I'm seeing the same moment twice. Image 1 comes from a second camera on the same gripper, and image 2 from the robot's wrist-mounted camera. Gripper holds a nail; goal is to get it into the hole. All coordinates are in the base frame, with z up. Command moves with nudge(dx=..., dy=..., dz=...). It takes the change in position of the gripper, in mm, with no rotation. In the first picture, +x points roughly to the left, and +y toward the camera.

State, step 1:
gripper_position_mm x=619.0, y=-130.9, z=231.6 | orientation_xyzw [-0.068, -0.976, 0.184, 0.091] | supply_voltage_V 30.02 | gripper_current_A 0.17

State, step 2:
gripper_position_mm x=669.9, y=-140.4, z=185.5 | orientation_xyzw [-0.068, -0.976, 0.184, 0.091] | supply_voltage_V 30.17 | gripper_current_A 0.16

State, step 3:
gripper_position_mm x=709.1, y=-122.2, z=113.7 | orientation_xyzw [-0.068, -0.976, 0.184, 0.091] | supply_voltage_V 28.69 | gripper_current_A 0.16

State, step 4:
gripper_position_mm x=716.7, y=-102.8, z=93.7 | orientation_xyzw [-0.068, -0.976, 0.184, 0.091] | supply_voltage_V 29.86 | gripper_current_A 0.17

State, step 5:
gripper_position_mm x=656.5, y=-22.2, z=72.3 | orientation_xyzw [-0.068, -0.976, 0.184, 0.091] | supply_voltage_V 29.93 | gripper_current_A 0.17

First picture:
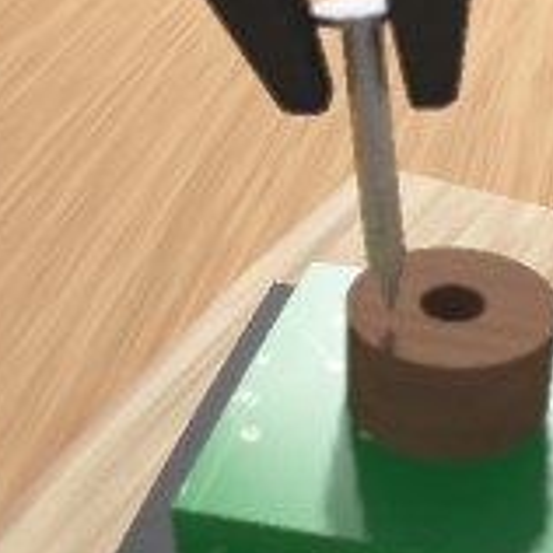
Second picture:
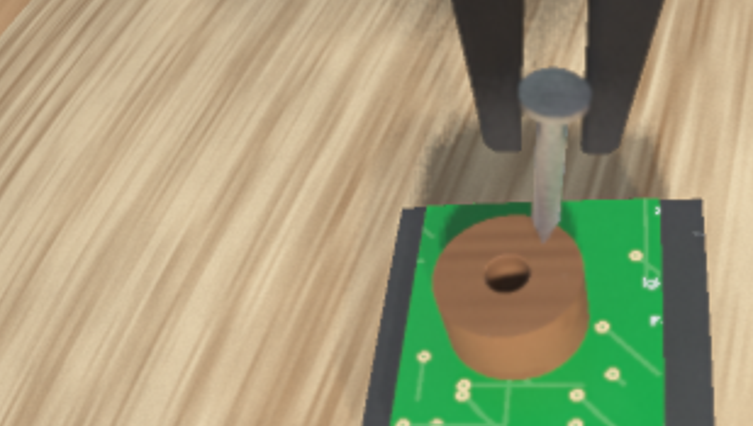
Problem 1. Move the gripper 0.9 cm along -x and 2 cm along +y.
nudge(dx=-9.0, dy=20.0, dz=0.0)
